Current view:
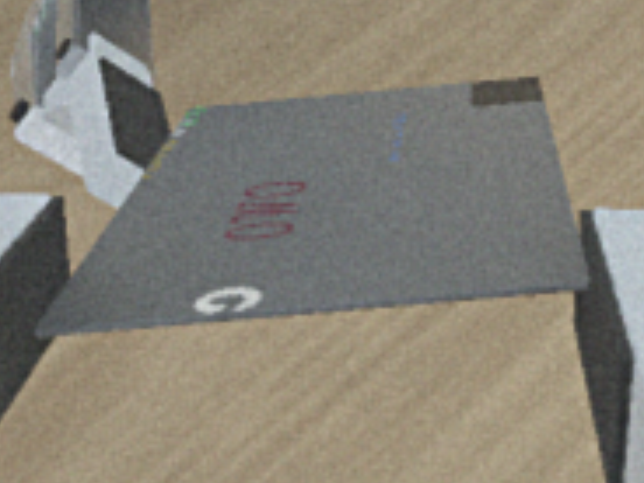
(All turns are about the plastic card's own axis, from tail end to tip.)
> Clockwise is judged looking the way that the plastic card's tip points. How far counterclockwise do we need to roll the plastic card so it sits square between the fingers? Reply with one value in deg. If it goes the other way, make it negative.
-7
